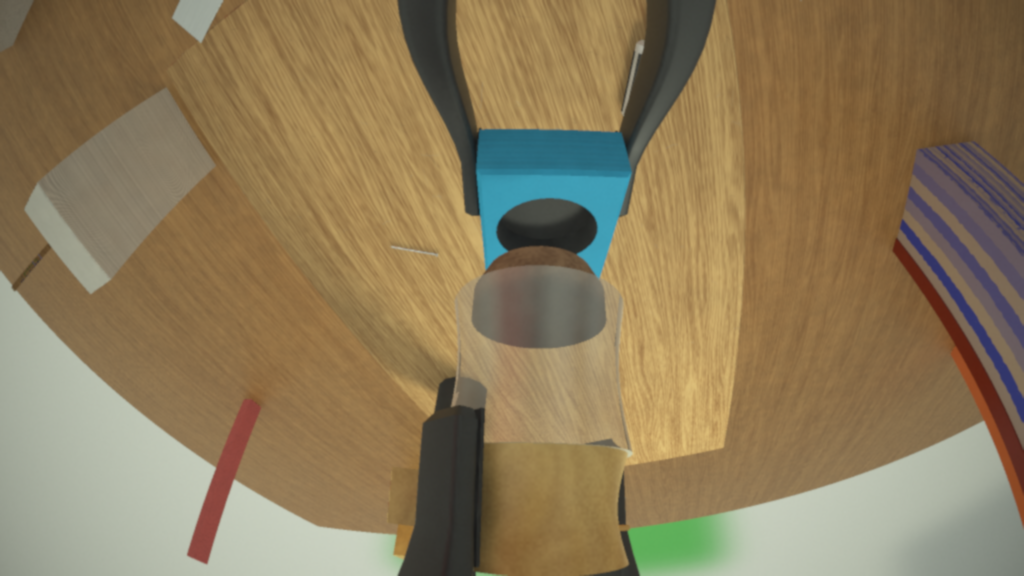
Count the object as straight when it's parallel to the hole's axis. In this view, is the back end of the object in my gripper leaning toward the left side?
Yes
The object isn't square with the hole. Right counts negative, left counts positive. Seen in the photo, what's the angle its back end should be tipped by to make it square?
-2°
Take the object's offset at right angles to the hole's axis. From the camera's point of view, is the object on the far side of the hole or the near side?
The near side
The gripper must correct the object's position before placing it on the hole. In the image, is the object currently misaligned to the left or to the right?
To the left
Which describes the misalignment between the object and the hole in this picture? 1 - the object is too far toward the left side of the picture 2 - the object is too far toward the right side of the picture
1
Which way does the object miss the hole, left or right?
left
